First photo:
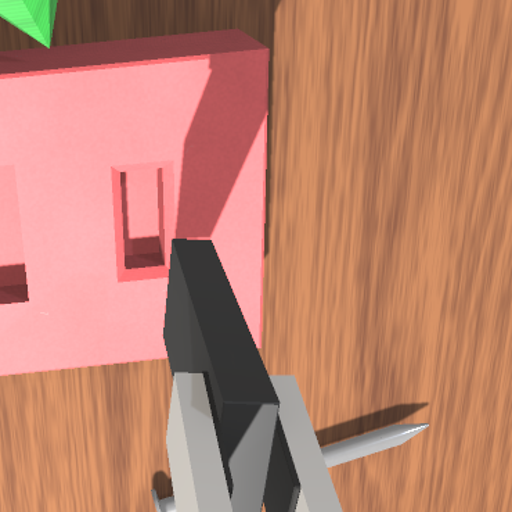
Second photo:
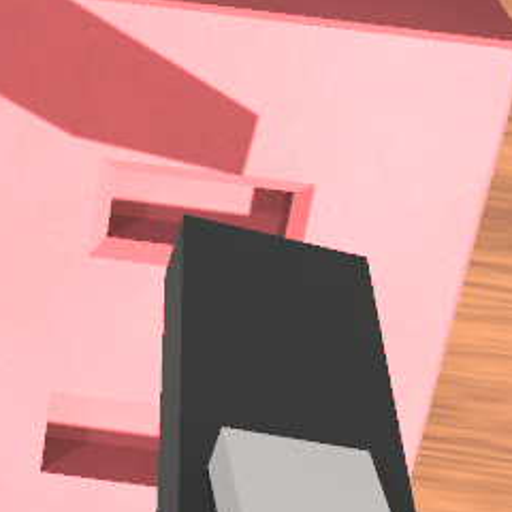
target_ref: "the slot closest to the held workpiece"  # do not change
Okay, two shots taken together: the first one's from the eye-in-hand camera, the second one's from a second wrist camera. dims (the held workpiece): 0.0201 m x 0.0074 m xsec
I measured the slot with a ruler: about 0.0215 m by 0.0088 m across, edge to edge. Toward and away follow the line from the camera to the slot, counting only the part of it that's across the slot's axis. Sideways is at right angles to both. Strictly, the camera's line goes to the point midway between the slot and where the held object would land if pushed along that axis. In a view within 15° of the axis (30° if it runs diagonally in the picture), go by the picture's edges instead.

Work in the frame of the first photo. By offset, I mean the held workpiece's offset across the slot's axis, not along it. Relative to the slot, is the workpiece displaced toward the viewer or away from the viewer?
Away from the viewer

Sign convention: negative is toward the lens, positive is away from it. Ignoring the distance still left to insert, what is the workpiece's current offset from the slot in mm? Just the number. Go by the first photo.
7.2

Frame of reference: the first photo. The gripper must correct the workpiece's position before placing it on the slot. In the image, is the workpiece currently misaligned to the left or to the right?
To the right

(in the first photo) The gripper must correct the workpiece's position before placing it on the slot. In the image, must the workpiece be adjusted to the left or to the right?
To the left

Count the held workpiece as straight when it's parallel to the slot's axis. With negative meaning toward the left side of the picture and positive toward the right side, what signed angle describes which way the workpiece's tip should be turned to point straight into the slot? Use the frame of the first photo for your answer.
-3°

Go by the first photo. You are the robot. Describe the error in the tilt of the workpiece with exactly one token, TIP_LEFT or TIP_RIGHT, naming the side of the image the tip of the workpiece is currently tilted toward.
TIP_RIGHT

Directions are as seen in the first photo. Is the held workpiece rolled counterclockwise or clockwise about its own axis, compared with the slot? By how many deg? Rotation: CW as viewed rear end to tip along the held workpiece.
clockwise, 7 deg

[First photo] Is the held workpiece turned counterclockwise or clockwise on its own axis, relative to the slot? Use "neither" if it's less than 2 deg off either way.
clockwise

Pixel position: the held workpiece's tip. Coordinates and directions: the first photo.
(186, 288)

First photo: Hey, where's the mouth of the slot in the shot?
(144, 223)

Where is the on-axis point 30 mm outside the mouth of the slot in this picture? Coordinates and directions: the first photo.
(169, 279)

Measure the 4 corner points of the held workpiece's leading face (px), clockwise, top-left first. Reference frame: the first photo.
(171, 238), (211, 239), (200, 336), (162, 335)

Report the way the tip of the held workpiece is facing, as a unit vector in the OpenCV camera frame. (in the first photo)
[-0.01, -0.47, 0.88]

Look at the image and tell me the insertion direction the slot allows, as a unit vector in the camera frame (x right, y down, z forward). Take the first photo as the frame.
[-0.07, -0.47, 0.88]

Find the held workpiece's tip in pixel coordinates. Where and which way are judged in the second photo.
(264, 264)

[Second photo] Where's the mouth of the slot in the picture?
(199, 220)

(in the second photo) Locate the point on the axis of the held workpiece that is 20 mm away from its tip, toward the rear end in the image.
(271, 358)

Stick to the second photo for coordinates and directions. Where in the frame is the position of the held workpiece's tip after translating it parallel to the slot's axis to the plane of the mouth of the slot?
(255, 191)

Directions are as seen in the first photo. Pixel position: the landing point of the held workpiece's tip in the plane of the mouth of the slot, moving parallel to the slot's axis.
(167, 247)
